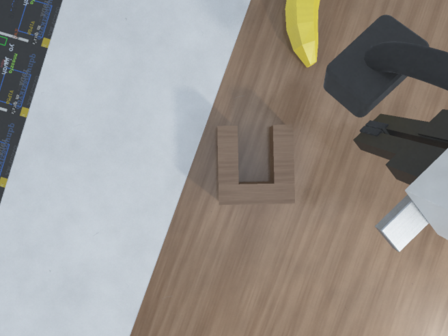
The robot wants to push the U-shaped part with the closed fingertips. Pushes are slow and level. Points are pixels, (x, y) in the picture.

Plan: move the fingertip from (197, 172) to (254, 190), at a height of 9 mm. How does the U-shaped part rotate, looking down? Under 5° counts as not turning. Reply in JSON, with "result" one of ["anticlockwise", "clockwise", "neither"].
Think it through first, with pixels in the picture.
In the picture, it goes mostly right.
The center of mass is at (255, 169).
The push's line passes below the center of mass.
Pushing right, below the center of mass, turns it counterclockwise.
Answer: {"result": "anticlockwise"}
